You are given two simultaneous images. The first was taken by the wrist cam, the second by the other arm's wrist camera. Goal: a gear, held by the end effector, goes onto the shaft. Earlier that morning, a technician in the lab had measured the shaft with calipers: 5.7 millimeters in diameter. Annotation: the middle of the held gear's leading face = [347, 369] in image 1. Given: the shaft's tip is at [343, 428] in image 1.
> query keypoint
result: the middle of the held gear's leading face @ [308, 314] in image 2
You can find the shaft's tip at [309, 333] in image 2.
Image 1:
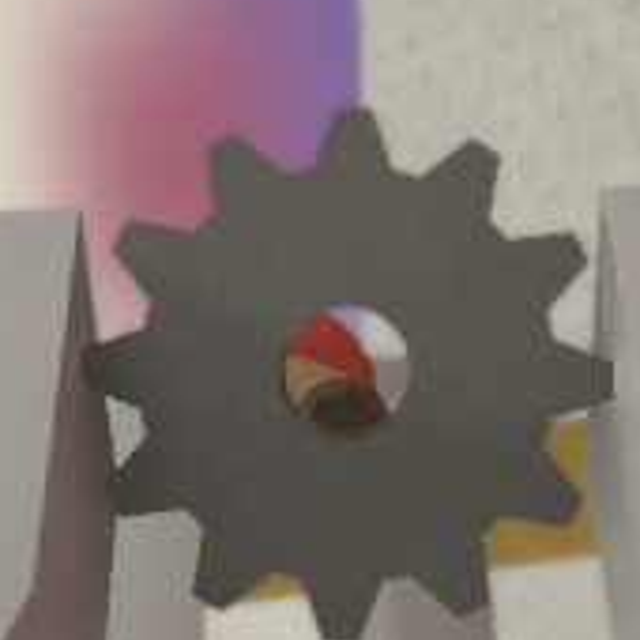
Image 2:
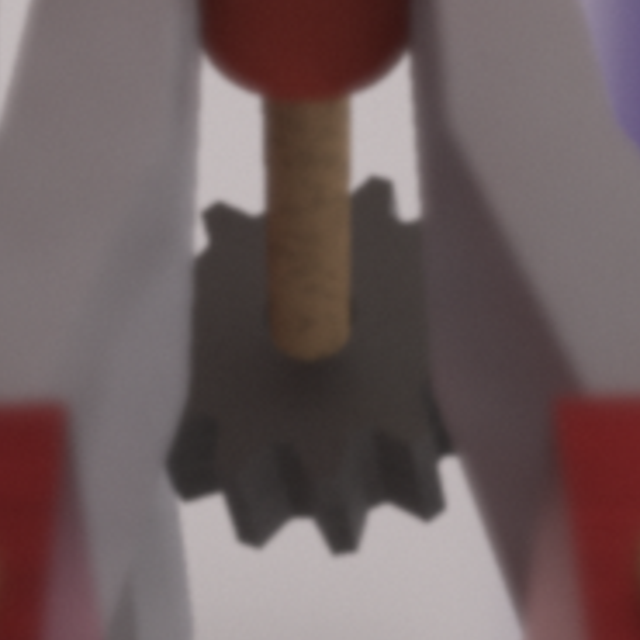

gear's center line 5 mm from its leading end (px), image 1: [347, 371]
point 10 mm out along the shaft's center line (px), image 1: [370, 444]
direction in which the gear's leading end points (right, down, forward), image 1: [-0.01, 0.04, 1.00]
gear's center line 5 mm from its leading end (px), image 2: [318, 354]
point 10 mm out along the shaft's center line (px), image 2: [310, 419]
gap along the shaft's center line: 2.1 mm
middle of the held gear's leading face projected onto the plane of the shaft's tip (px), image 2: [308, 295]
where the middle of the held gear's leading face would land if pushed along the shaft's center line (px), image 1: [341, 367]
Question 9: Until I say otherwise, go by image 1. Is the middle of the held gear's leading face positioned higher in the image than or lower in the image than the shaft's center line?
higher
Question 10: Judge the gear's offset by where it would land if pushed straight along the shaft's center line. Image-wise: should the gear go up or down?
Down
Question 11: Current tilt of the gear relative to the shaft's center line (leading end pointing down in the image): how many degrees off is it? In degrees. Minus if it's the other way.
1.9
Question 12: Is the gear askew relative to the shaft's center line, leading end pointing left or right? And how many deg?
right, 8.3°
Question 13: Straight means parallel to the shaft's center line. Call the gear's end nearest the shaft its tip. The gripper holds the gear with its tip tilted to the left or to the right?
The tip is tilted to the right.
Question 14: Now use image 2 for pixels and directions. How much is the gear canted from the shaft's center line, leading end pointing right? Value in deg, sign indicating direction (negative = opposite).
-8.2
